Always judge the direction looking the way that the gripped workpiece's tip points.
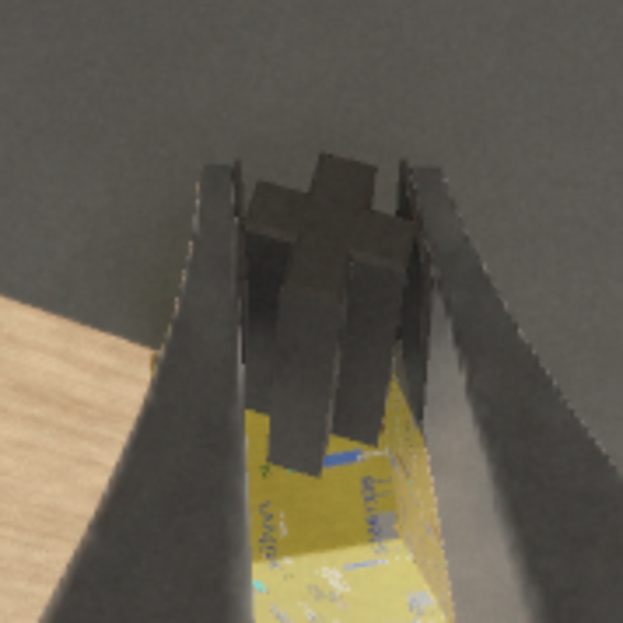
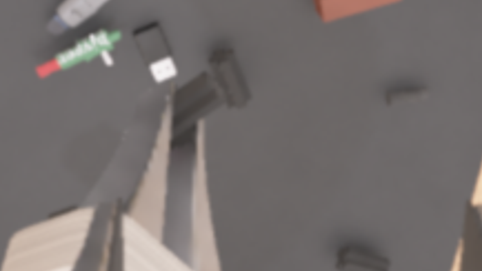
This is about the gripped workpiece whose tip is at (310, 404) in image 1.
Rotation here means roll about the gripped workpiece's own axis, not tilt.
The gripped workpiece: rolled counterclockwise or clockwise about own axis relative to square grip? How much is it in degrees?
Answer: 17° clockwise
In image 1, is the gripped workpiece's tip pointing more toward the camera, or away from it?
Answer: Away
